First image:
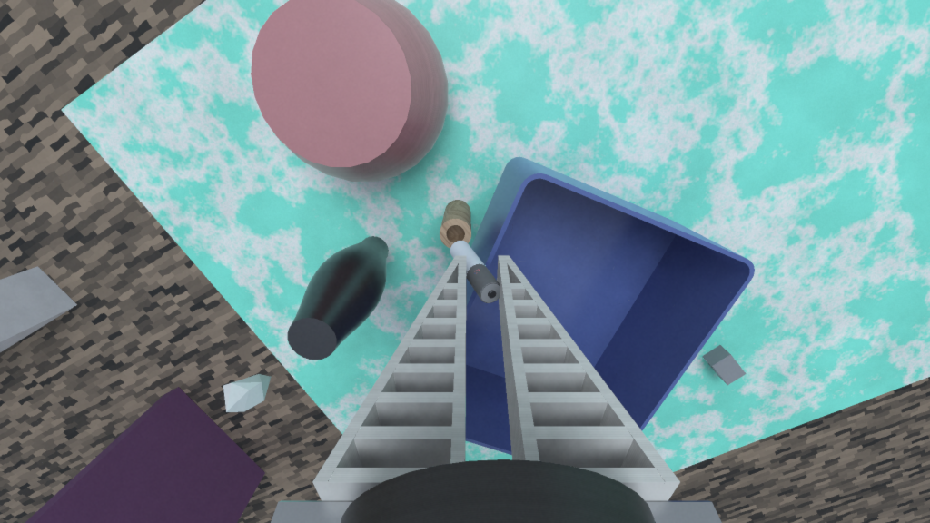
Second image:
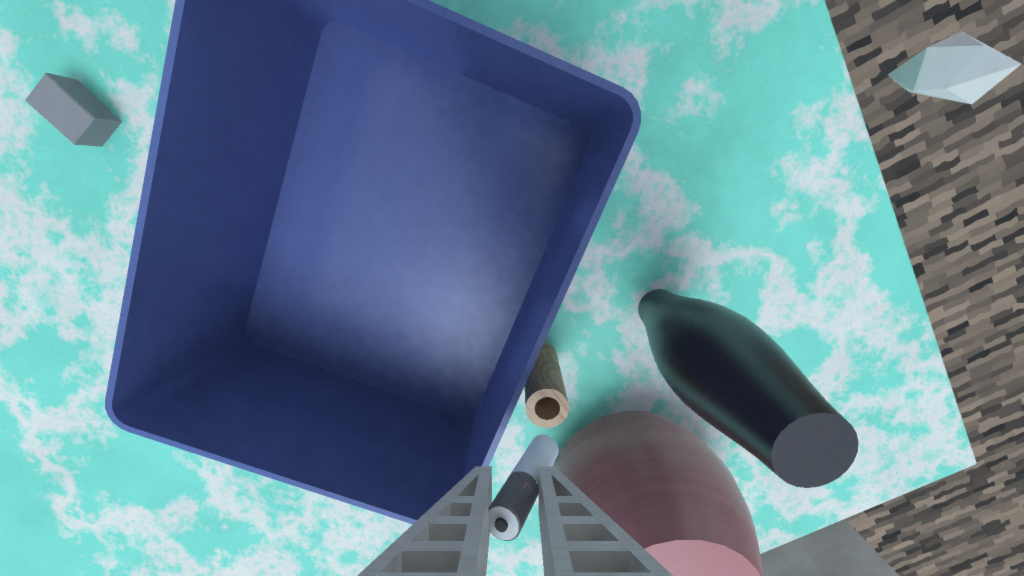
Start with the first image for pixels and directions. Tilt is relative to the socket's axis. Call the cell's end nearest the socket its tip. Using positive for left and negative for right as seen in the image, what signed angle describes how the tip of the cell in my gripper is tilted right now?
19.7°

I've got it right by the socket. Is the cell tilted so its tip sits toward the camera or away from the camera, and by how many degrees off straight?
Tip toward the camera, 6.3°

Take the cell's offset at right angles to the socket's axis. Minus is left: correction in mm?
-3 mm

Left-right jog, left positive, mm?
3 mm
